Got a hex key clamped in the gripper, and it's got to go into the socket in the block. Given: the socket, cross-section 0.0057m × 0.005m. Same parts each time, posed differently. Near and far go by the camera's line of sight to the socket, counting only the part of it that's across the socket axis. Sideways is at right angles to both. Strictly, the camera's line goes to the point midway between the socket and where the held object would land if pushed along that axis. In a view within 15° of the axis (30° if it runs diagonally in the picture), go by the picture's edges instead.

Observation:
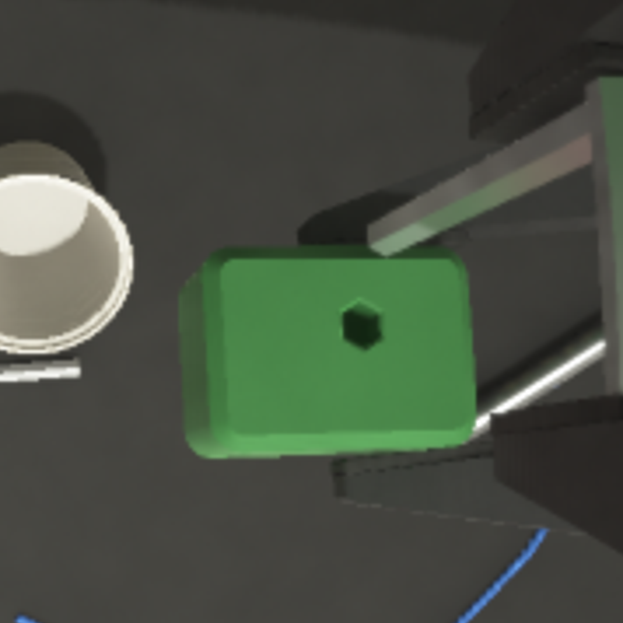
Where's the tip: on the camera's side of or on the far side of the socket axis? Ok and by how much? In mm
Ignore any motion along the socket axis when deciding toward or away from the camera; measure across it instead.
far side, 8.3 mm
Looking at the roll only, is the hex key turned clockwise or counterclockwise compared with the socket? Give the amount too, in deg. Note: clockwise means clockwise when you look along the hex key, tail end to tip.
clockwise, 1°
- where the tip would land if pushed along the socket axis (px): (383, 237)

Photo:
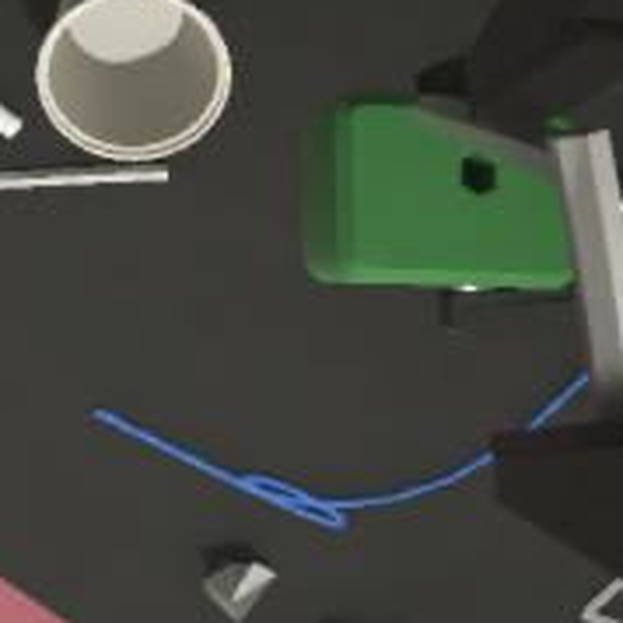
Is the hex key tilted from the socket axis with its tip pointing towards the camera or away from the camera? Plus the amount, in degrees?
away, 10°
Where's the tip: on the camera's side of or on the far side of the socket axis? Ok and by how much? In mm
camera's side, 6.9 mm
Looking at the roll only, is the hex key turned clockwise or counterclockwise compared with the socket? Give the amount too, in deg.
counterclockwise, 15°
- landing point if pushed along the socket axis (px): (411, 120)

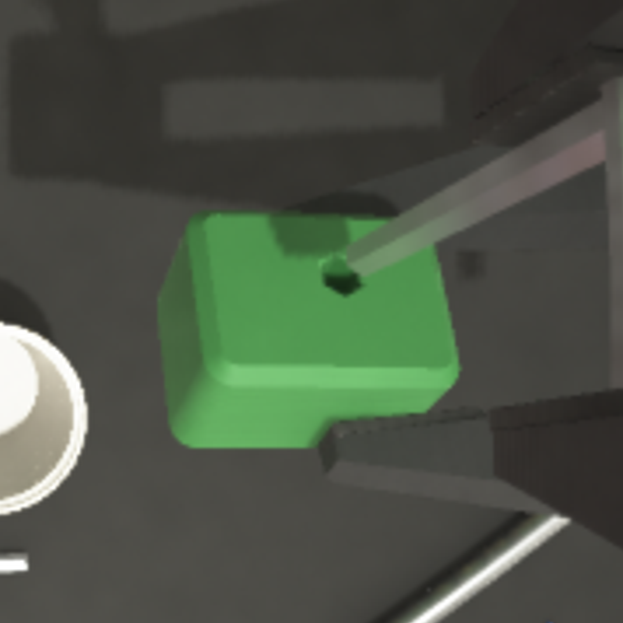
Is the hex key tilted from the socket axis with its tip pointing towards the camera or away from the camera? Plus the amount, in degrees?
away, 15°
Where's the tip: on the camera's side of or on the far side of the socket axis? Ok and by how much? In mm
camera's side, 0.9 mm
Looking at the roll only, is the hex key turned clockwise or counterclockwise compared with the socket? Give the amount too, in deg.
clockwise, 4°
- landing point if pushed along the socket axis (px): (345, 283)

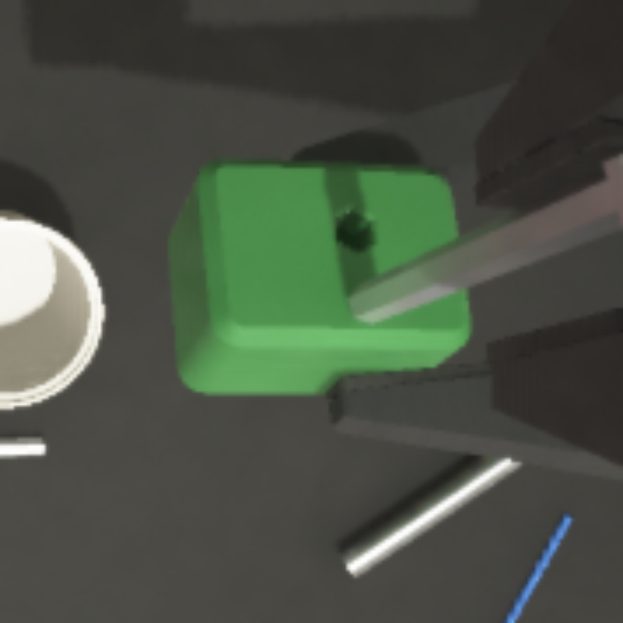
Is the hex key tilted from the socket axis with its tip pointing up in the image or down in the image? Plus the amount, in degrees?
up, 10°
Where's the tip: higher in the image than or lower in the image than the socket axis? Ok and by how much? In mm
lower, 10.1 mm
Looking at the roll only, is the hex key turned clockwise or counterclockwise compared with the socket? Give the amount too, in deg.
counterclockwise, 16°
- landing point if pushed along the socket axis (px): (364, 305)

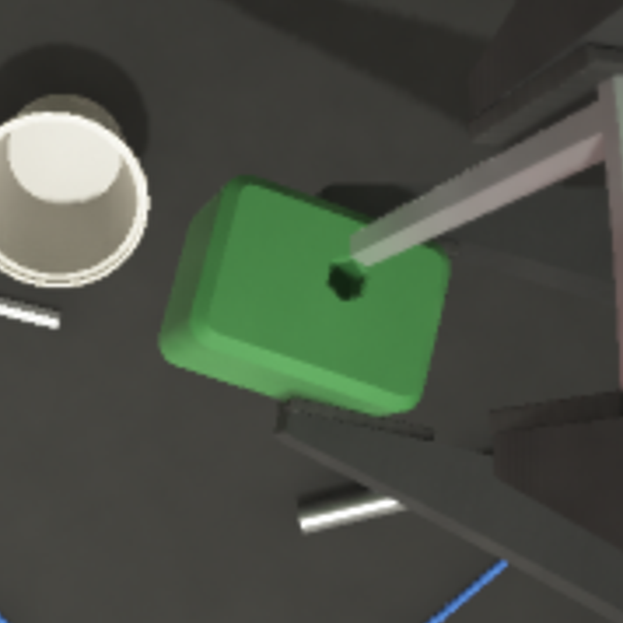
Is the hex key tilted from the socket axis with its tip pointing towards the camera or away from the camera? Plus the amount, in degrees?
away, 1°
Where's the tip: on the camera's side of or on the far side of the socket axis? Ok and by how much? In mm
camera's side, 2.7 mm
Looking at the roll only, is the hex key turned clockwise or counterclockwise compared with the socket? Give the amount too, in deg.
counterclockwise, 17°
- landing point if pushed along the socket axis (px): (323, 270)

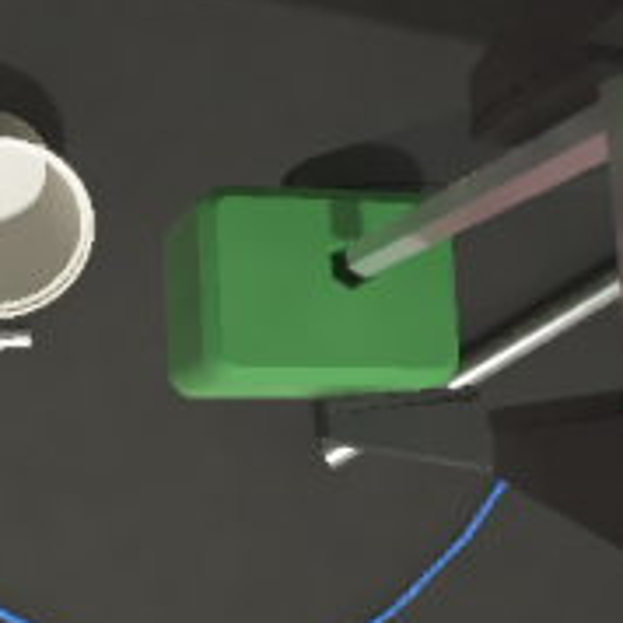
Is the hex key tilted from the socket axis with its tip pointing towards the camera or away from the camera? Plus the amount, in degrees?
0°
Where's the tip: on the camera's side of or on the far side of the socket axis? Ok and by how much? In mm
0.0 mm
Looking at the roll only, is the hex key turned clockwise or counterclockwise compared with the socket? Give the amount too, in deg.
0°
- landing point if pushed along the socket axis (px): (351, 264)

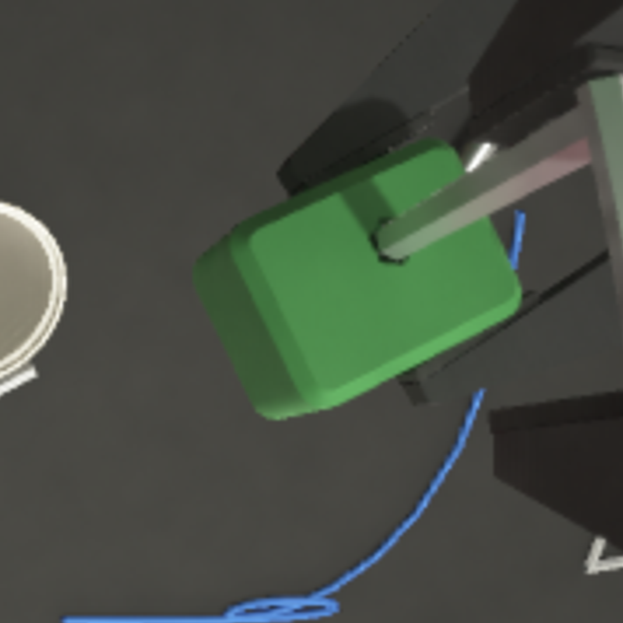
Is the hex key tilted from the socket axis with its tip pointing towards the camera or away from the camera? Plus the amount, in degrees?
away, 6°
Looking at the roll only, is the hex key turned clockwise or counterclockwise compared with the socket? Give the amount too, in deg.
clockwise, 17°
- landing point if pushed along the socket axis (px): (392, 241)
